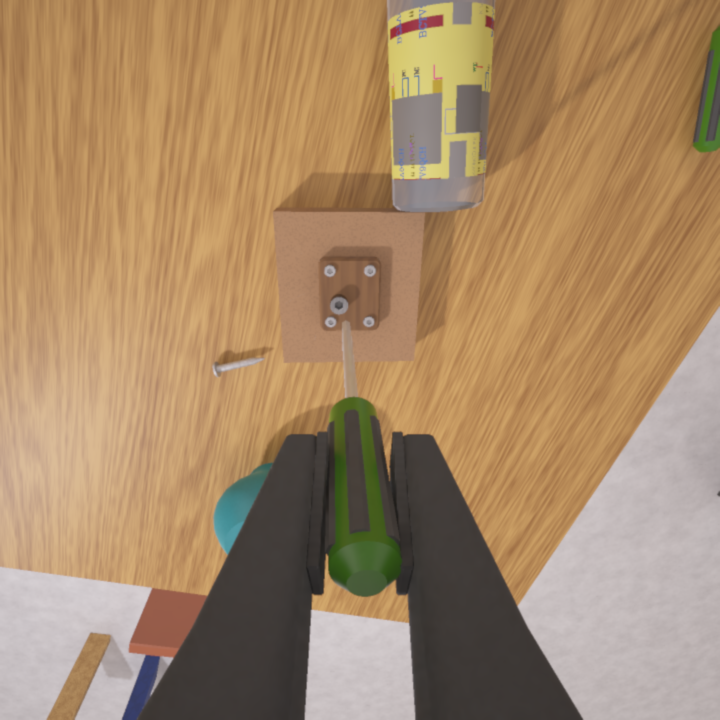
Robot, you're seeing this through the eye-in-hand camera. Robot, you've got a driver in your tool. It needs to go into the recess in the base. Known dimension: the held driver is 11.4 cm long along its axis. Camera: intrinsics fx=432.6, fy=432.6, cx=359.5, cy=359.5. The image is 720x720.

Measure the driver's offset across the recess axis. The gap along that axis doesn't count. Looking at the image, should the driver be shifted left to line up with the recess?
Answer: Yes
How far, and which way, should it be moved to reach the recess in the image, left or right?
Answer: 2.5 mm left
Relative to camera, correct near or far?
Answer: Far
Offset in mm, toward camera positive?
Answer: 4.7 mm
